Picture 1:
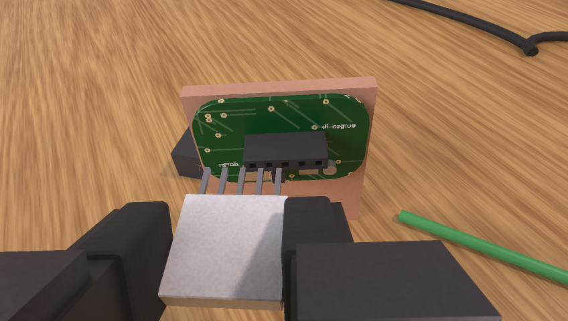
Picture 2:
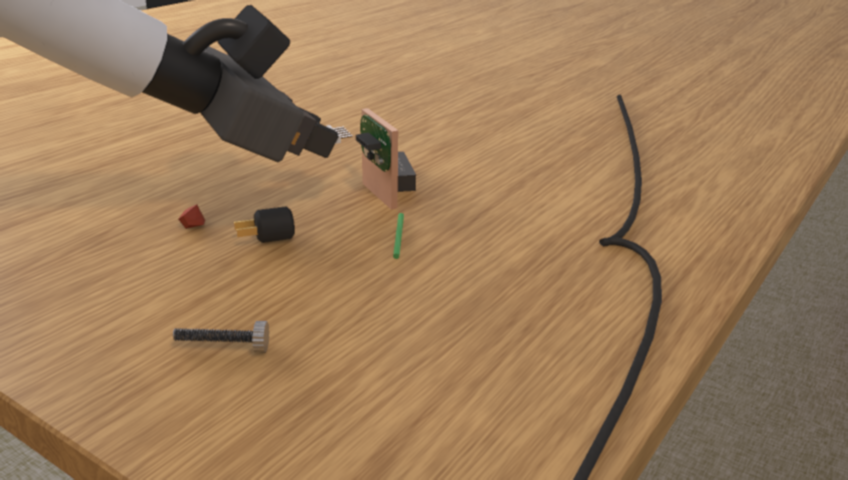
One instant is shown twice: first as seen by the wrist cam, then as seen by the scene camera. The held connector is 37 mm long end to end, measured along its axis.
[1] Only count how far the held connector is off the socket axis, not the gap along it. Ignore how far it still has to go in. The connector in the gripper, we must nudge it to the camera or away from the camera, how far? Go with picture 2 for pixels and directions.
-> To the camera, 8.2 mm.
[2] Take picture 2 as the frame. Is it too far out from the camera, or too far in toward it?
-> Too far out from the camera, 8.2 mm.
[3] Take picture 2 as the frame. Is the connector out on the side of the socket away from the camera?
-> Yes
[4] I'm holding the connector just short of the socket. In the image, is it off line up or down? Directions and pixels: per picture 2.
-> up
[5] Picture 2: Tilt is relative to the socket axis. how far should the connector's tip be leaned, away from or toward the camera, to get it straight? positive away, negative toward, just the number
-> +4°
